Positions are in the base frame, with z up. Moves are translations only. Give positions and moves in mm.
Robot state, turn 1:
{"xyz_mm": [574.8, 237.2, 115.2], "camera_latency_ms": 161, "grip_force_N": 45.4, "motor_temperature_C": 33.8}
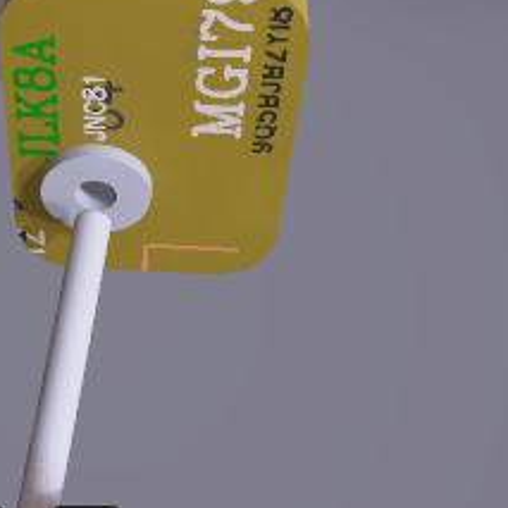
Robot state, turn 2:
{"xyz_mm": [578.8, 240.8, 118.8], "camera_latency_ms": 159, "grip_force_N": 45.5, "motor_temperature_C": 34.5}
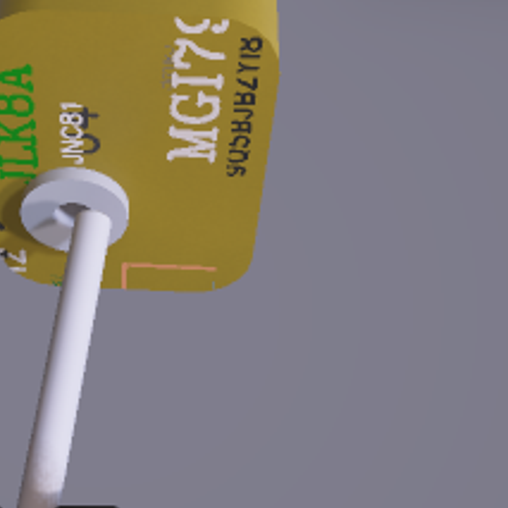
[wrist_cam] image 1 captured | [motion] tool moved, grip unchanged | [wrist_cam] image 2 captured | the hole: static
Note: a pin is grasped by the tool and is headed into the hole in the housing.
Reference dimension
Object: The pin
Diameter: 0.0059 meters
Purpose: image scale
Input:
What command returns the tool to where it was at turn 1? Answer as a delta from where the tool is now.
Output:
[-4.0, -3.6, -3.6]

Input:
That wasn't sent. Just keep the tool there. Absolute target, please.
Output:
[578.8, 240.8, 118.8]
